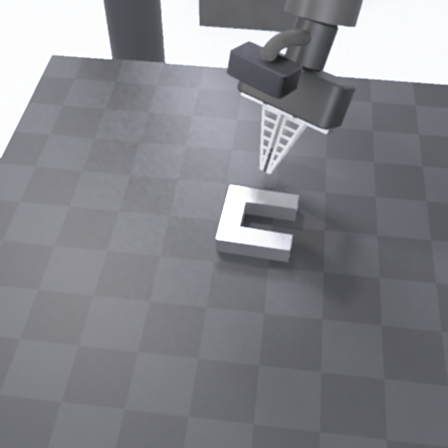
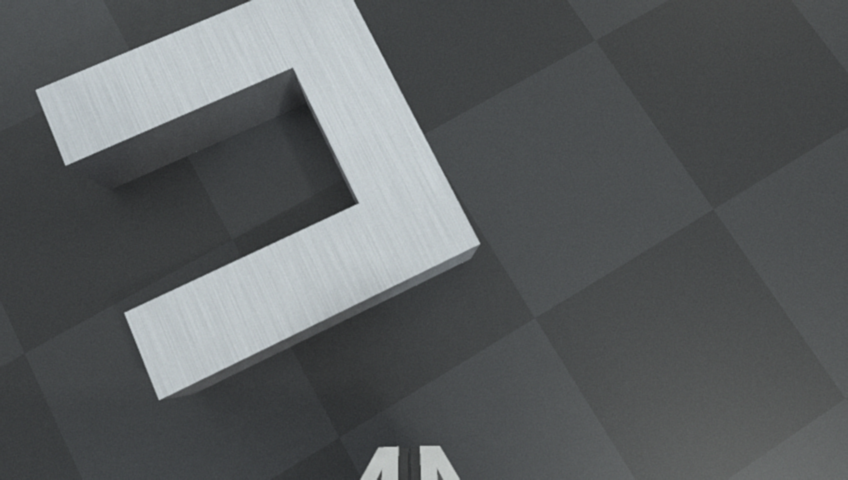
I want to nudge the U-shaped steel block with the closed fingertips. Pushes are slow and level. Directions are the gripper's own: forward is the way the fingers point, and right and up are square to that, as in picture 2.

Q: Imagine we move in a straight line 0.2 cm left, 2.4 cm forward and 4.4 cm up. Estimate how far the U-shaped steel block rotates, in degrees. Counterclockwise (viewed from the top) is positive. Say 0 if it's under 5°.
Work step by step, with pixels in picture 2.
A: The push goes from (409, 456) to (396, 209).
In picture 2, it goes mostly up.
The center of mass is at (285, 169). Projected to the push's height, it's at (280, 162).
The push's line passes right of the center of mass.
Pushing up, right of the center of mass, turns it counterclockwise.
Answer: 13
